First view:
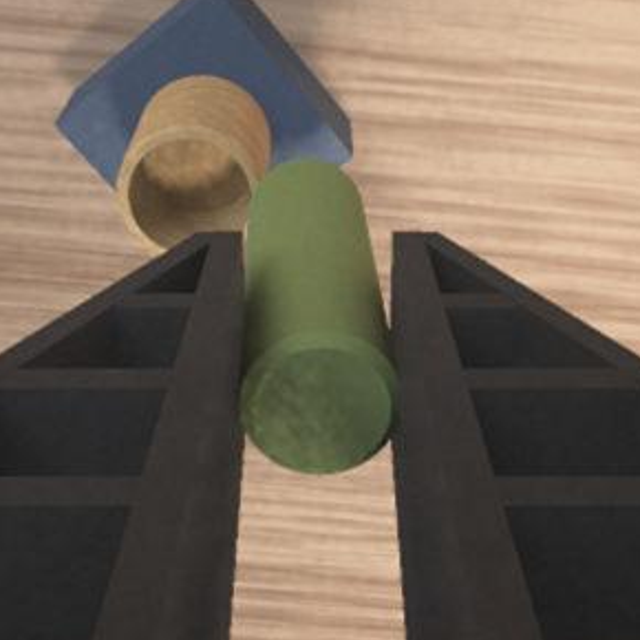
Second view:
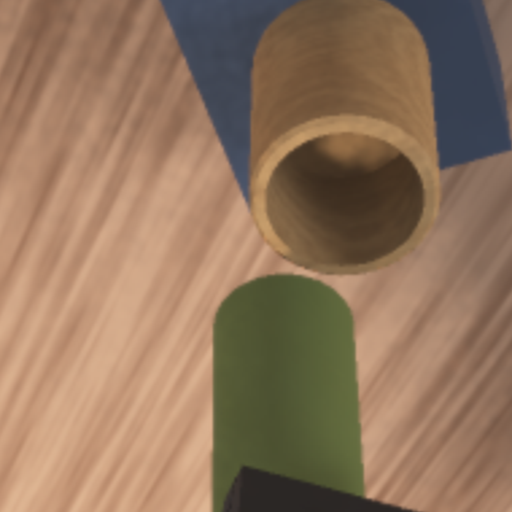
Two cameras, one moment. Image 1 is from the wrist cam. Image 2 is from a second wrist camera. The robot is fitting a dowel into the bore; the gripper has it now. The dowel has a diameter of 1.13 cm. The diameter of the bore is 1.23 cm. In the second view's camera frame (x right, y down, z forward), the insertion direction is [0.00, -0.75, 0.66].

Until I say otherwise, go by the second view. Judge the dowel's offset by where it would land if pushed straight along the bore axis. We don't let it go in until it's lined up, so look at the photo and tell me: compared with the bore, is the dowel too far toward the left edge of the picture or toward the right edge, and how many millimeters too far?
Toward the left edge, 4.9 mm

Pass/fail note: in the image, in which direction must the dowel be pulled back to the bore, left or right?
Right

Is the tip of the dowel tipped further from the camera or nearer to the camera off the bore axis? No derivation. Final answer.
Nearer

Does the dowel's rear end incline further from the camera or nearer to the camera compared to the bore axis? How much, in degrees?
Further, 3°

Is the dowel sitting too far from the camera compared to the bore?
Yes

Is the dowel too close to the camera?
No.
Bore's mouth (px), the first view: (190, 198)
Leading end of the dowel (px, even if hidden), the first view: (305, 211)
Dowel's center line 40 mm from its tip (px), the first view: (320, 399)
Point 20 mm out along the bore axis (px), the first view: (168, 282)
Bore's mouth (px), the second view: (344, 201)
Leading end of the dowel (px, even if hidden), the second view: (283, 321)
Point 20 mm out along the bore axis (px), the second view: (349, 372)
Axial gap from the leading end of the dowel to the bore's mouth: 0.14 cm
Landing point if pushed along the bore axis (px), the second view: (283, 309)
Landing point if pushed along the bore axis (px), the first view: (305, 206)

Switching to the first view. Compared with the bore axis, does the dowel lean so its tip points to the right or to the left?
Left

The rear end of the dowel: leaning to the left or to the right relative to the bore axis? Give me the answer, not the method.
Right
